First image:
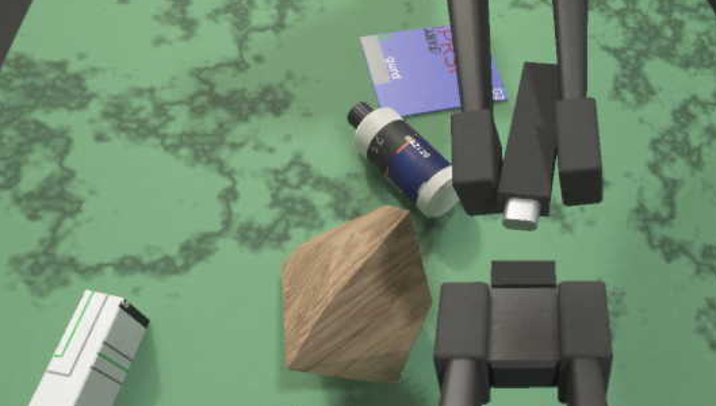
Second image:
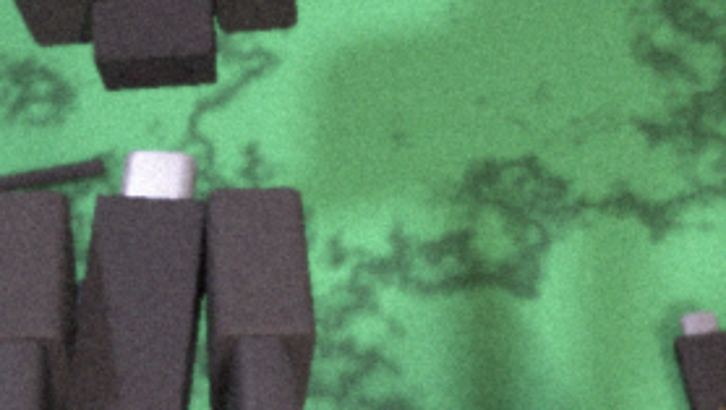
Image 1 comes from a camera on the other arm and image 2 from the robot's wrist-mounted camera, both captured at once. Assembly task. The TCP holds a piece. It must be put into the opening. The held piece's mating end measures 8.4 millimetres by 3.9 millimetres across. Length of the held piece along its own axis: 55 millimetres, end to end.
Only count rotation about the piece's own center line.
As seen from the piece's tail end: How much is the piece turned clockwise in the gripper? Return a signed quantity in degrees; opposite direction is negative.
-7

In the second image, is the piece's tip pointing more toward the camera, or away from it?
away

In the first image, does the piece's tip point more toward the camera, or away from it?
toward
